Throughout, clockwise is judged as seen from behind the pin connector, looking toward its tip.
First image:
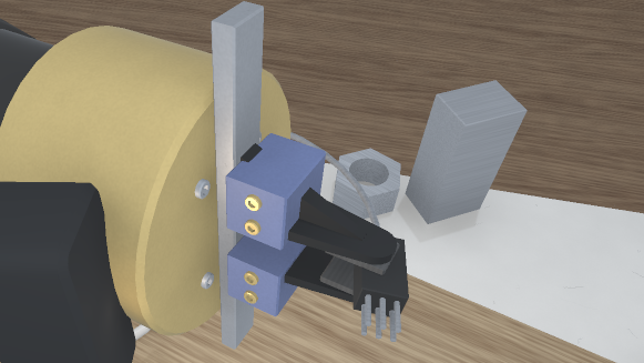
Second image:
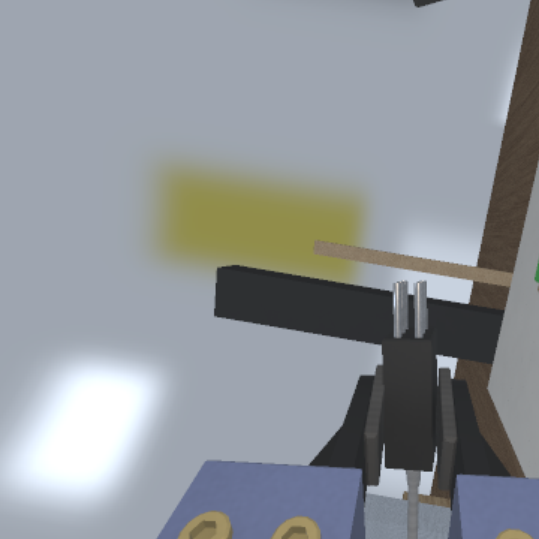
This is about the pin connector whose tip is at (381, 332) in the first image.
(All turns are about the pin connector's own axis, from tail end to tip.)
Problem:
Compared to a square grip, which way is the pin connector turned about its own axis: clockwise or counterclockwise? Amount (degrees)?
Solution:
counterclockwise, 7°
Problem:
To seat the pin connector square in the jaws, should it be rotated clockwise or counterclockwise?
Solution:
clockwise
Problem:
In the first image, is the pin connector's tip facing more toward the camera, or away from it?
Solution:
toward
